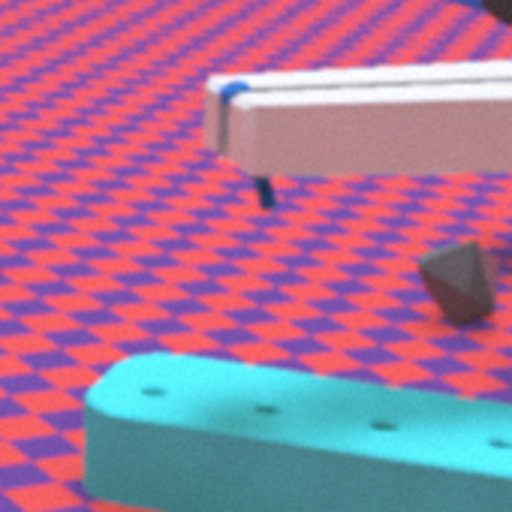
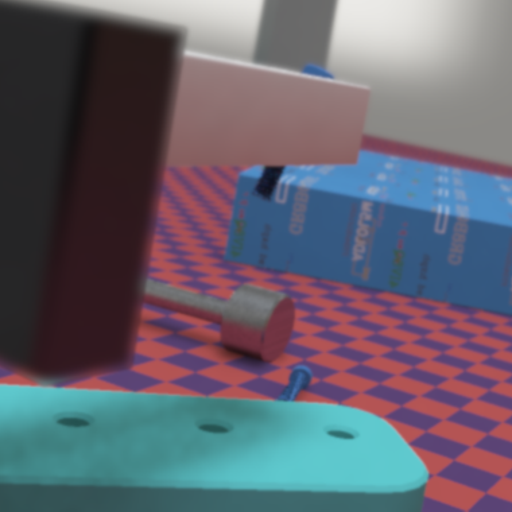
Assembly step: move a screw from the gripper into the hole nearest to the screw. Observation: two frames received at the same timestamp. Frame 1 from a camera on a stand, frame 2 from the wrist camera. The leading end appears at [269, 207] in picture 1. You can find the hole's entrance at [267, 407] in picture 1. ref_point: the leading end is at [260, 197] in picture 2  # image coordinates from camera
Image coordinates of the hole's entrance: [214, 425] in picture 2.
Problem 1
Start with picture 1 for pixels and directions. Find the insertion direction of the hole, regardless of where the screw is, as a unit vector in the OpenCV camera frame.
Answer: [-0.08, 0.92, 0.38]
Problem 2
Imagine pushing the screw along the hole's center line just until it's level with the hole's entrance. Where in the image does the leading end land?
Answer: [257, 408]
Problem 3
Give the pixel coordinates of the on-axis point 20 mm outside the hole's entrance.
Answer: [275, 284]
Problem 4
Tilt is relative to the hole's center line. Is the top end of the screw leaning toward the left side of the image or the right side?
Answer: Left side
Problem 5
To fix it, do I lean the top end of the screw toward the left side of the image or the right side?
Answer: Right side
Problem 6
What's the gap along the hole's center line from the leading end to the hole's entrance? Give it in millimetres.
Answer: 32.2 mm
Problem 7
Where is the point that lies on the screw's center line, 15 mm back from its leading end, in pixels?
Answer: [241, 113]
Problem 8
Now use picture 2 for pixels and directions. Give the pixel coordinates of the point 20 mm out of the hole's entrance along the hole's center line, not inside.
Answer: [238, 285]
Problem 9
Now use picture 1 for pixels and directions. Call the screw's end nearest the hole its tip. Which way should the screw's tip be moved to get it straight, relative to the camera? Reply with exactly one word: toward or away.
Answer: toward
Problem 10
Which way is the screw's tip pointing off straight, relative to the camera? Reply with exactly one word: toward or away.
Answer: away
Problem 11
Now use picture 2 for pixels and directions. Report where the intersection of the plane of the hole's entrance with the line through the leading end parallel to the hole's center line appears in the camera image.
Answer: [221, 422]
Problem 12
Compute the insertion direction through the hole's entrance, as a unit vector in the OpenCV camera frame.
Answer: [-0.19, 0.98, 0.11]
